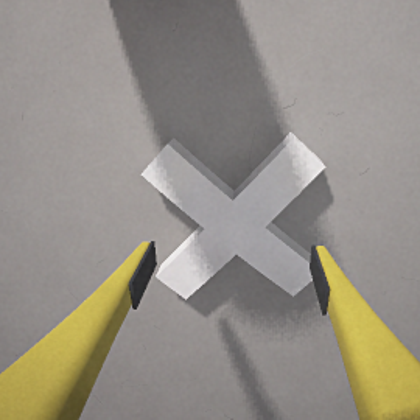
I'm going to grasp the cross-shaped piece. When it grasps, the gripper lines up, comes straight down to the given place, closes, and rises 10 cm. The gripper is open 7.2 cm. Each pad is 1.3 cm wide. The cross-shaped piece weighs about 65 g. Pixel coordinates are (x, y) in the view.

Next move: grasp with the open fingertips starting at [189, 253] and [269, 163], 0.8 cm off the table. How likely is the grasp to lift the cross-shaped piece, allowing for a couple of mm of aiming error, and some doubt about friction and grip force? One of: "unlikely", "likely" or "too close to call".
unlikely
